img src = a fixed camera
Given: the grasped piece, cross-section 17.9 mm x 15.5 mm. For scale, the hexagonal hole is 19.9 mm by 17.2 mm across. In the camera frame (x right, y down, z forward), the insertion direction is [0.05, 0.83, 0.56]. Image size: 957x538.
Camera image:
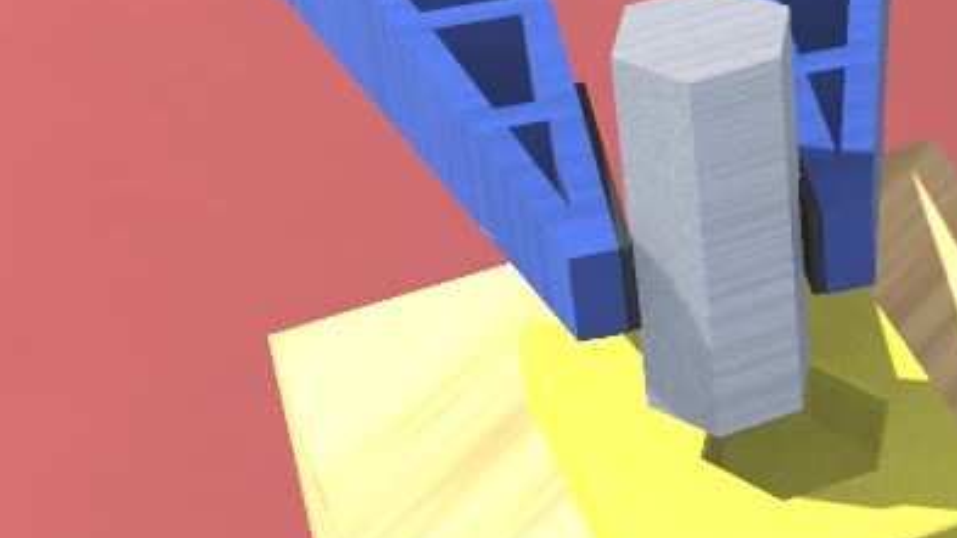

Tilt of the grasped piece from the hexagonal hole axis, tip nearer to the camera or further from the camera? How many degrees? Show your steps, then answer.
If it were straight, the grasped piece would be seen about 47° from end-on
It's seen about 51° from end-on
Its upper end leans 51 - 47 = 4° further from the camera, so its tip points nearer to the camera
Answer: 4 deg nearer
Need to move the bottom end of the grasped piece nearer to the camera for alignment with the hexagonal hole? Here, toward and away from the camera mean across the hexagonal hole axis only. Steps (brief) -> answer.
Tip at (729, 378), hexagonal hole at (796, 427)
Gap along the axis ≈ 6.0 mm
Pushed straight in, it lands at (733, 422)
Its miss has a component of 9.5 px further from the camera
Scale that way ≈ 6.89 px/mm
Offset = 9.5 / 6.89 = 1.4 mm
Answer: yes
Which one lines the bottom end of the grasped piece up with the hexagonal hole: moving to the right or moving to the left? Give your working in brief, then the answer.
Tip at (729, 378), hexagonal hole at (796, 427)
Gap along the axis ≈ 6.0 mm
Pushed straight in, it lands at (733, 422)
Its miss has a component of 62.4 px to the left
Scale that way ≈ 9.84 px/mm
Offset = 62.4 / 9.84 = 6.3 mm
Answer: right
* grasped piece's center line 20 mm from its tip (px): (716, 216)
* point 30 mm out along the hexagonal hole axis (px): (780, 195)
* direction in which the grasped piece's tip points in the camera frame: [0.05, 0.86, 0.51]
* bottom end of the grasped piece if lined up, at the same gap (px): (793, 382)
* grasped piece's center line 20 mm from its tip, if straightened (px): (716, 223)
